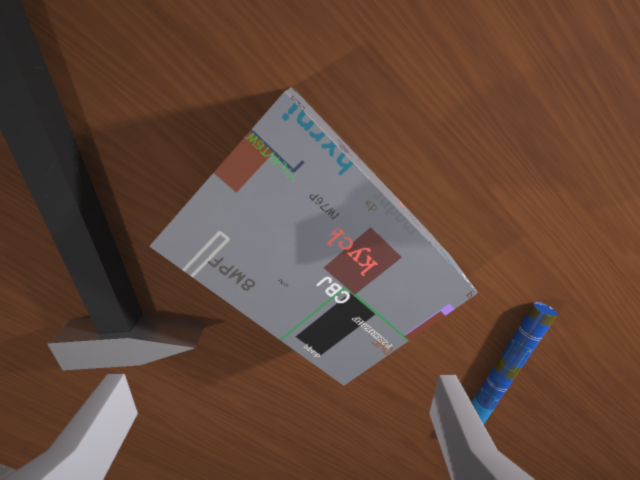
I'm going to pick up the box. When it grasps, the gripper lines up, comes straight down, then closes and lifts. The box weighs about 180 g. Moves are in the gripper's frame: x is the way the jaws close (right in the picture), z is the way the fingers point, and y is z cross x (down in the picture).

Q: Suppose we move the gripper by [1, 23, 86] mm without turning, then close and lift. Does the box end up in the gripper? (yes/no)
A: no

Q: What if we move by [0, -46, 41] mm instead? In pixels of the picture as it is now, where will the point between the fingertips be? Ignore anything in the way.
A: [289, 226]

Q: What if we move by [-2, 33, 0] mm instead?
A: [280, 452]

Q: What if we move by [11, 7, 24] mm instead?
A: [314, 357]

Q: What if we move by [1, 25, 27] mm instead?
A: [292, 383]

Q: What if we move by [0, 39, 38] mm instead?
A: [293, 383]

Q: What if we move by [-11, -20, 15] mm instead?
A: [255, 319]

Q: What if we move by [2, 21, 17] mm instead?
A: [293, 394]

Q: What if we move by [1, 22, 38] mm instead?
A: [293, 357]
